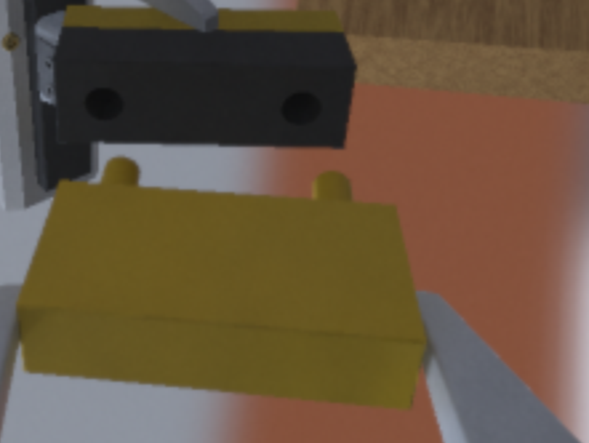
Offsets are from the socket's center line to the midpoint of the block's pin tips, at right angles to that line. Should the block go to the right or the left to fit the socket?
It should go to the left.

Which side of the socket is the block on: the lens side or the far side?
the far side

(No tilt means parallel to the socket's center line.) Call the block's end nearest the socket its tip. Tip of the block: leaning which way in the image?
Right
